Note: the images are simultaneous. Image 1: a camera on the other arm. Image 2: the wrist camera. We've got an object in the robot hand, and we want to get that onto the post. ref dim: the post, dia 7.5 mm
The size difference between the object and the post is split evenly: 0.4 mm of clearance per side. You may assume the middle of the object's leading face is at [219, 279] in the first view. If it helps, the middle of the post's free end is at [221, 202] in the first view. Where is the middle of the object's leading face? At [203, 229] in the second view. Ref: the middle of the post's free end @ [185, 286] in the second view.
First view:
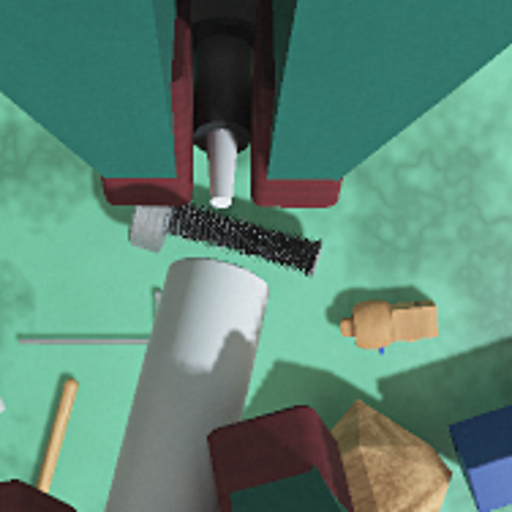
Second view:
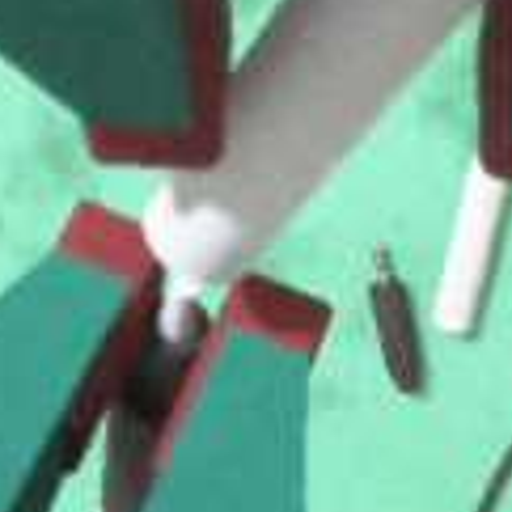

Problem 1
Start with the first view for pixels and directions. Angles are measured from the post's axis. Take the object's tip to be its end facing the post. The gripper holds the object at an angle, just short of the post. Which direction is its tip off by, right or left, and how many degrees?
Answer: Right, 12.6 degrees
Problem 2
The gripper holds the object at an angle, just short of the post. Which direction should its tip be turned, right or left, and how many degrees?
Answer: Left, 12.6 degrees
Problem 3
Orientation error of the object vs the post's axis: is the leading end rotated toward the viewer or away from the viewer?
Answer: toward
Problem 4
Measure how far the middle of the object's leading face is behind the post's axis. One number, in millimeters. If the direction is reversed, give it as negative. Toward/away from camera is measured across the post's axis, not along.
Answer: +1.8
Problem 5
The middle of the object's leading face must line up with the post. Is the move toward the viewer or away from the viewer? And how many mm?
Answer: toward, 1.8 mm
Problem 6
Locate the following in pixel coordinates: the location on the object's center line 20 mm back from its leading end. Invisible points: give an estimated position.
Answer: [175, 460]
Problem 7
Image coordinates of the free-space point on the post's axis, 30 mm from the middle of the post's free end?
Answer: [220, 471]
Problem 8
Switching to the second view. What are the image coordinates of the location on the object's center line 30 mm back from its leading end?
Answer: [342, 45]
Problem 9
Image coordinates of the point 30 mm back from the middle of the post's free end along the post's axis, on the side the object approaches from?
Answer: [221, 112]
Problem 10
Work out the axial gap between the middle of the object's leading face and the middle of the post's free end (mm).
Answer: 8.5 mm
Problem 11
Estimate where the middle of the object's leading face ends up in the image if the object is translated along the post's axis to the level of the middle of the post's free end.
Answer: [194, 271]
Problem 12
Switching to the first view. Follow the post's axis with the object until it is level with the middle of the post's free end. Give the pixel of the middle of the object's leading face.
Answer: [219, 210]
